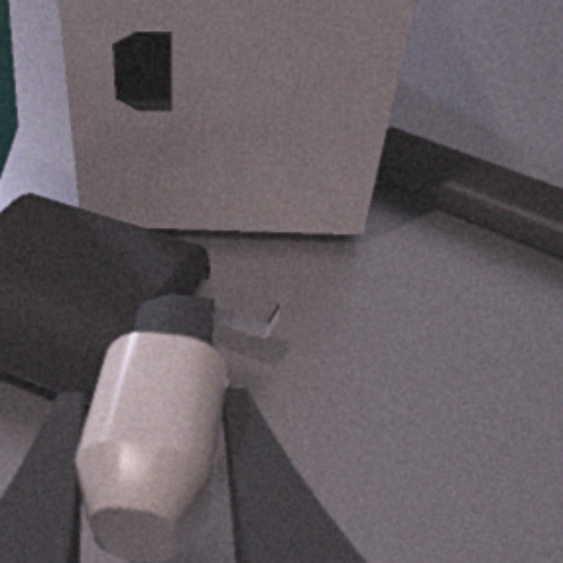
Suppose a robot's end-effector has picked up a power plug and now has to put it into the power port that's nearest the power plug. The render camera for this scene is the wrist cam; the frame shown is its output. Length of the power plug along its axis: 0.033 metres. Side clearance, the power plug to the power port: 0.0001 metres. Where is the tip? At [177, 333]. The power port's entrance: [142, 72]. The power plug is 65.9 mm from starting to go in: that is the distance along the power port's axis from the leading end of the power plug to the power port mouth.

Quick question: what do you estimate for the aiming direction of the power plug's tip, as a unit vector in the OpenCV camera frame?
[0.16, -0.72, 0.67]
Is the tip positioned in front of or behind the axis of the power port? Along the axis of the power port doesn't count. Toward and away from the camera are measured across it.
behind
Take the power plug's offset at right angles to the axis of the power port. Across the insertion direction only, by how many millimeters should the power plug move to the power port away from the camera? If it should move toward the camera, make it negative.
-4.5 mm
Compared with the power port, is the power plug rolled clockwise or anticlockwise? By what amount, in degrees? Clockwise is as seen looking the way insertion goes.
anticlockwise, 0.2 degrees
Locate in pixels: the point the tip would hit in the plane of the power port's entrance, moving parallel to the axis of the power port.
[193, 101]
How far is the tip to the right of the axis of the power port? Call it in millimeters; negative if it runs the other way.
10.4
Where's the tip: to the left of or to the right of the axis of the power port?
right
